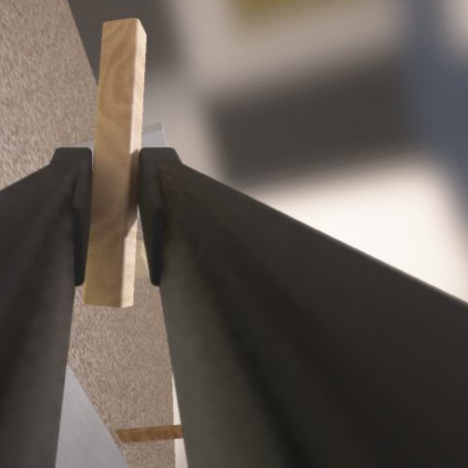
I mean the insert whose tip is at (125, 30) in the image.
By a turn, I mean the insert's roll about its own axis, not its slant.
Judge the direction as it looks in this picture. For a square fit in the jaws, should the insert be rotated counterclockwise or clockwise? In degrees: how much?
clockwise, 19 degrees

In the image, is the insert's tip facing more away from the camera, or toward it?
away
